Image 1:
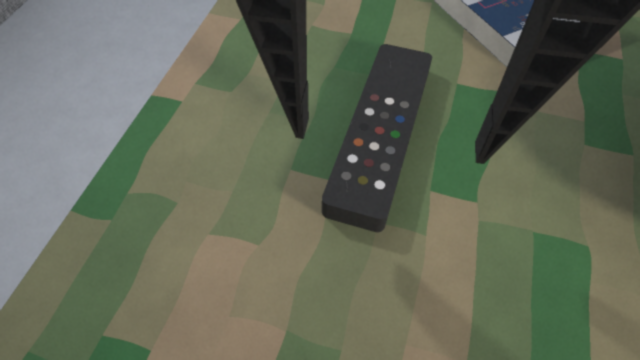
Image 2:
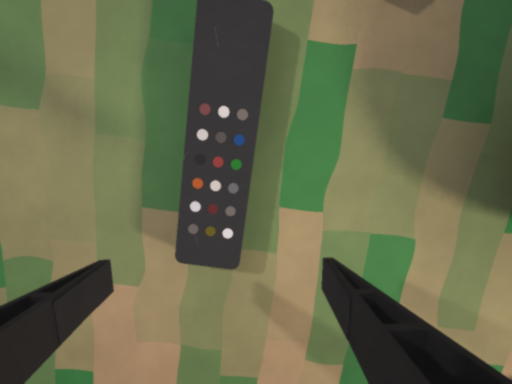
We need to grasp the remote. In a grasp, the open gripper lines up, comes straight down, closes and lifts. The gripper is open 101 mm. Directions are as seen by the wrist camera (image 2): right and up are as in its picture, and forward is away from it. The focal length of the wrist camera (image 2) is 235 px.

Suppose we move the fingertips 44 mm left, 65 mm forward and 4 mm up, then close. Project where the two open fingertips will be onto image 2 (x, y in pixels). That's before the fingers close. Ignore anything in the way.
(105, 240) and (239, 239)

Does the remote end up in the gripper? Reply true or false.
false

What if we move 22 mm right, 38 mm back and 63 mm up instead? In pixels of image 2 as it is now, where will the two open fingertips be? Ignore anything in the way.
(109, 119) and (423, 118)

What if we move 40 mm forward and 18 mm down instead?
(149, 281) and (304, 280)

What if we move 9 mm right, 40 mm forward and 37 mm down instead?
(162, 310) and (317, 308)

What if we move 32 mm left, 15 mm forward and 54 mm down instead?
(70, 363) and (255, 361)

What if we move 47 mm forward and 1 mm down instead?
(154, 252) and (302, 251)

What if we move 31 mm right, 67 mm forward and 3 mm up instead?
(206, 241) and (337, 239)

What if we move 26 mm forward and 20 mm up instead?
(138, 226) and (309, 225)
